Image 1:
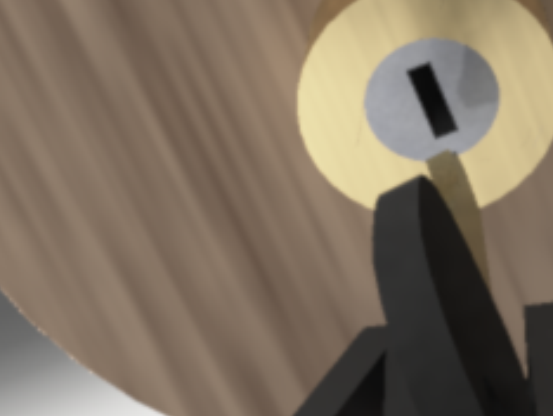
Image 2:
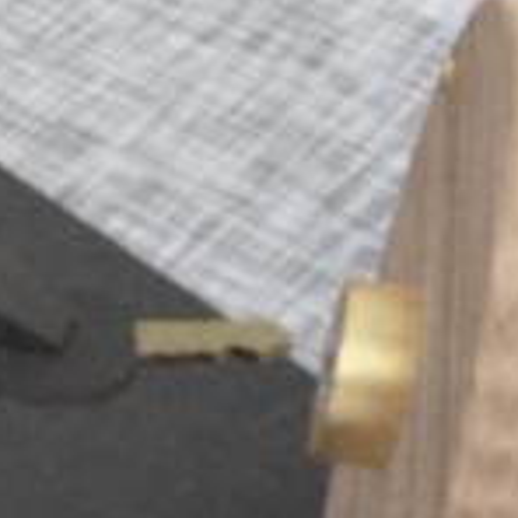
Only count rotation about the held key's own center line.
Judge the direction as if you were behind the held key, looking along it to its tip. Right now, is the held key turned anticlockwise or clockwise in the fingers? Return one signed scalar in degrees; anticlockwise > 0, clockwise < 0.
20
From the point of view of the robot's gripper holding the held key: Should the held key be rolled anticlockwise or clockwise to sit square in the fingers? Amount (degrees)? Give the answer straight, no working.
clockwise, 20°
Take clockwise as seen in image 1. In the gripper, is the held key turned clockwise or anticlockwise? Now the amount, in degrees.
anticlockwise, 20°
